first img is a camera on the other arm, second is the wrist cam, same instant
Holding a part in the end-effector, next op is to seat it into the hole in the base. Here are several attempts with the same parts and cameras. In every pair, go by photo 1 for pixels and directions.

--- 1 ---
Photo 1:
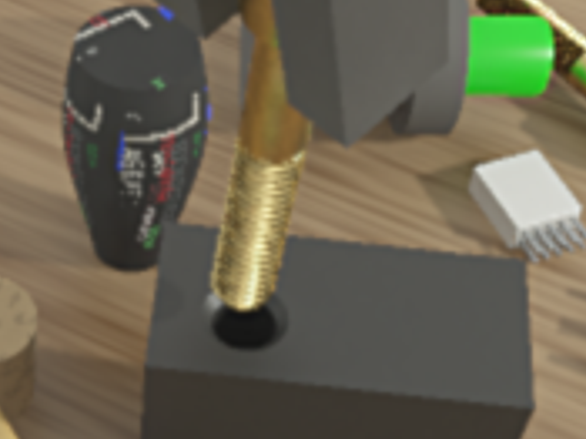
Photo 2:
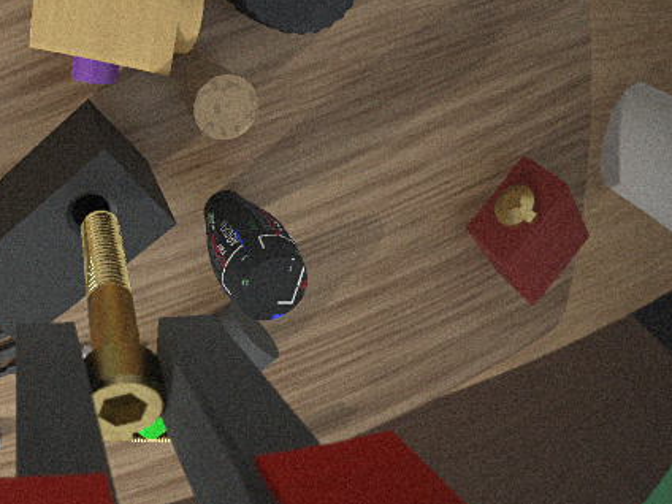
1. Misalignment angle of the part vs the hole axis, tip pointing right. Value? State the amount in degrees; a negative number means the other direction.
-2
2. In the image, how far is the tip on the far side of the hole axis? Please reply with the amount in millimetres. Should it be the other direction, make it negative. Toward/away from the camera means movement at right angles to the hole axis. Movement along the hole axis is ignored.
1.5
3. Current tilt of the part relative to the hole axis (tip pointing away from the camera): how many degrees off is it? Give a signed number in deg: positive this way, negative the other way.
0
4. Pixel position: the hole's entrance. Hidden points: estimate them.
x=245, y=317
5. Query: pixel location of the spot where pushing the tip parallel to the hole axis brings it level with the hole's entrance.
x=239, y=310
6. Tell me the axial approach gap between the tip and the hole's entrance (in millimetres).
7.1 mm

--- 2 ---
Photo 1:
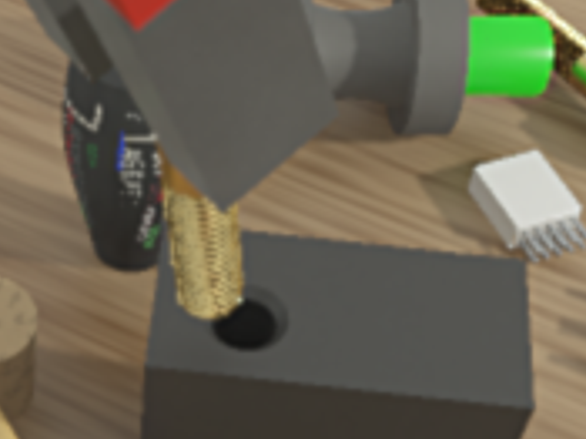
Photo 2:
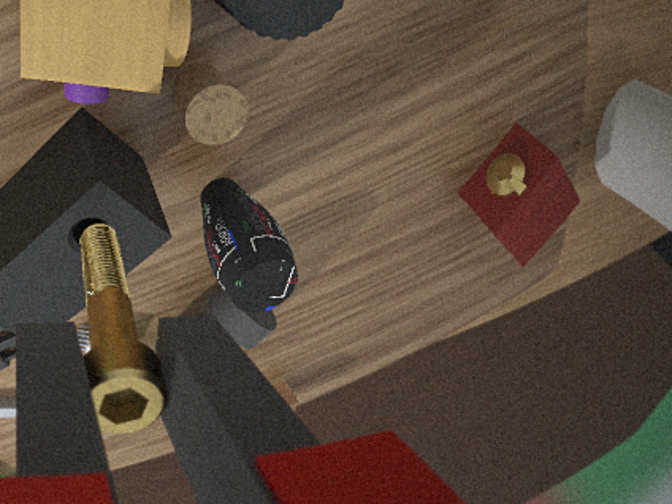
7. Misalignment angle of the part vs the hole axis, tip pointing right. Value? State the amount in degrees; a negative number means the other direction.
6
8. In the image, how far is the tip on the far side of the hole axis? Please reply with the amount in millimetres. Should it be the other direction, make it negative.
-6.3
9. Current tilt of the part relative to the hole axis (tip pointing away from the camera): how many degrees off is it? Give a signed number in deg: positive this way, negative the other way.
10
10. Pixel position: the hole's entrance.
x=245, y=317
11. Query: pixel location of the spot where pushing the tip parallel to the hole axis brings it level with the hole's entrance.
x=204, y=338
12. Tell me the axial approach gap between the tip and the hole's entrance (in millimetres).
13.8 mm

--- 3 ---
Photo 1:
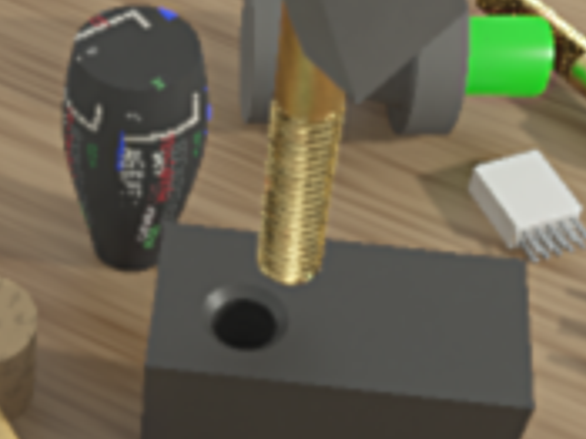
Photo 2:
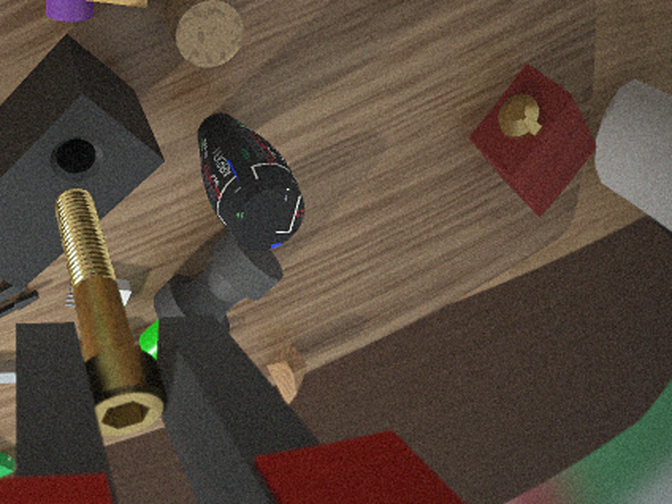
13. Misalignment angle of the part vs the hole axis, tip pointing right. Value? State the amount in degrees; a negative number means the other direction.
2
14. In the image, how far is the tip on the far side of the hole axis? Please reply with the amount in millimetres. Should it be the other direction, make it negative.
3.7
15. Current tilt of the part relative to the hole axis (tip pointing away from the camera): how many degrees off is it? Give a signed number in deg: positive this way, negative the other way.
-2
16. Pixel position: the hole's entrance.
x=245, y=317
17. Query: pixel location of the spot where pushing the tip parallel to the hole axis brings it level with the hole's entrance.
x=281, y=307
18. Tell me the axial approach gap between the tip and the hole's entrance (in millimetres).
13.2 mm

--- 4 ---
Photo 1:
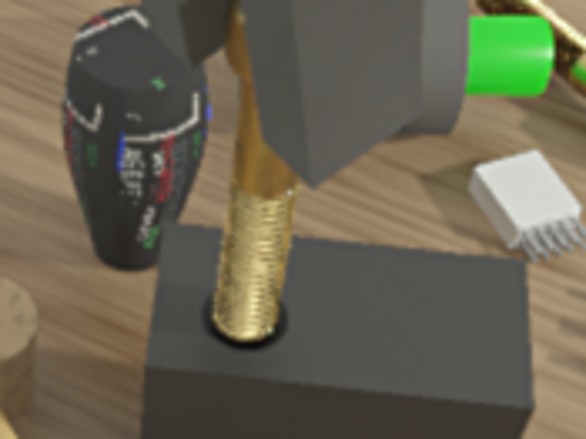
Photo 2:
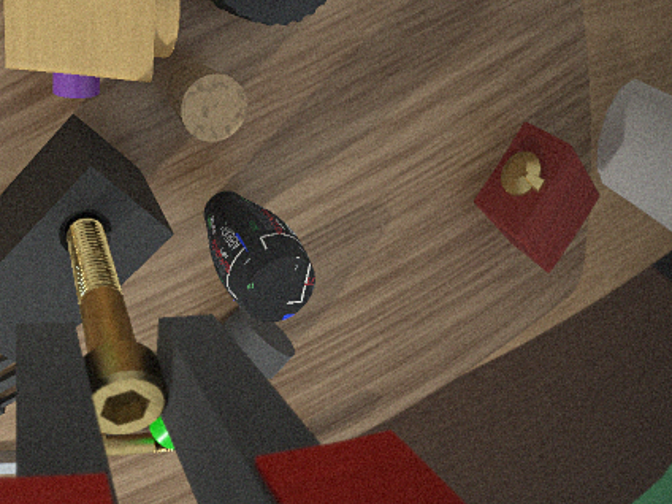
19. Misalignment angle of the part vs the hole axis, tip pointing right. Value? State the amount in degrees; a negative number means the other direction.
0
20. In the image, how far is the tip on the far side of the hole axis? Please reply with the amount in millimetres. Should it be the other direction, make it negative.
0.0
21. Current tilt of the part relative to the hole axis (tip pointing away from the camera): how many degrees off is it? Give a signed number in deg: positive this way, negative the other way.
0
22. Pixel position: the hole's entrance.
x=245, y=317
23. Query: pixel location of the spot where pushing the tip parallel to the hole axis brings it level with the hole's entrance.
x=245, y=317
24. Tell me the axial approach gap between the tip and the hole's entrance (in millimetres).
0.1 mm

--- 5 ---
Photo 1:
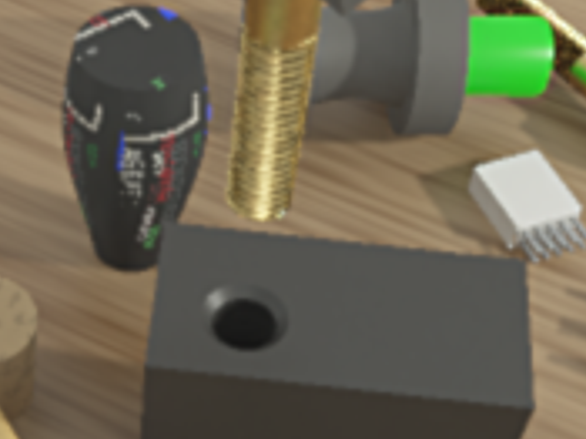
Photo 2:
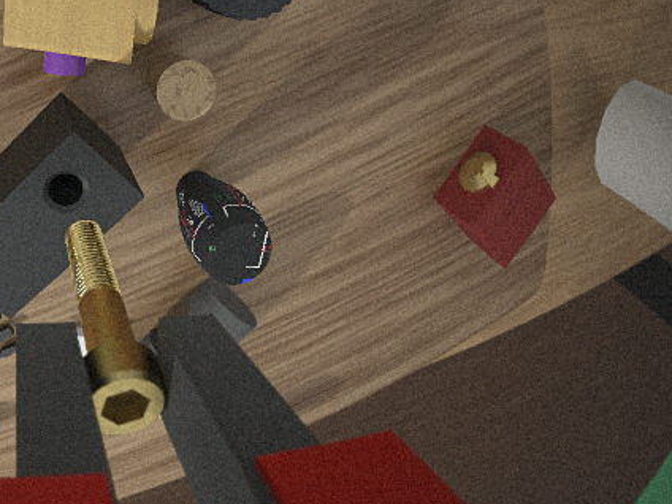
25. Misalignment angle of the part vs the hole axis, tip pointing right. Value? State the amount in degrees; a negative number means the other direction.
1
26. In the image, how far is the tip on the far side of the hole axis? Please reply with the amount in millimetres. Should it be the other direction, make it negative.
4.0
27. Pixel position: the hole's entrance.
x=245, y=317
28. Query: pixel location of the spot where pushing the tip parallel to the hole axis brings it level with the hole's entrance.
x=244, y=301
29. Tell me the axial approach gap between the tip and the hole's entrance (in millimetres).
28.2 mm

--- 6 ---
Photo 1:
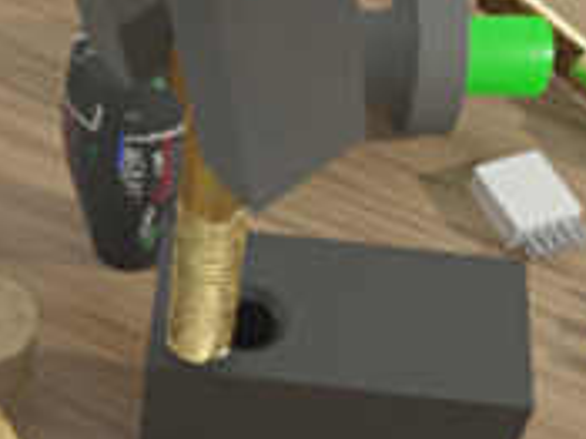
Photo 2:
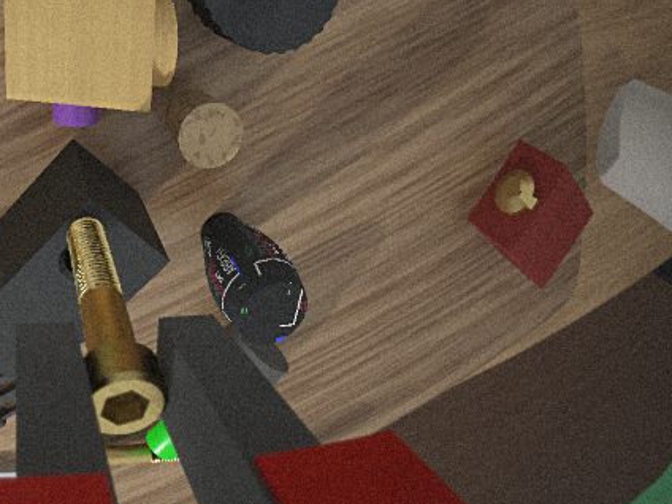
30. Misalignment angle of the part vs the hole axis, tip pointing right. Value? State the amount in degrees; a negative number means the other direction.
0
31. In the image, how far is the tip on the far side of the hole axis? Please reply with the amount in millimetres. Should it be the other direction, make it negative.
-7.2
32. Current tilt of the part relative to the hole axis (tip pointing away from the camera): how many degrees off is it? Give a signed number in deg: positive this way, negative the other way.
0
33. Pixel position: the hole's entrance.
x=245, y=317
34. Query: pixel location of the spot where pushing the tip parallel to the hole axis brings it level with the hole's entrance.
x=198, y=341
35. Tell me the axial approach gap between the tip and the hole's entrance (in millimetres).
0.8 mm
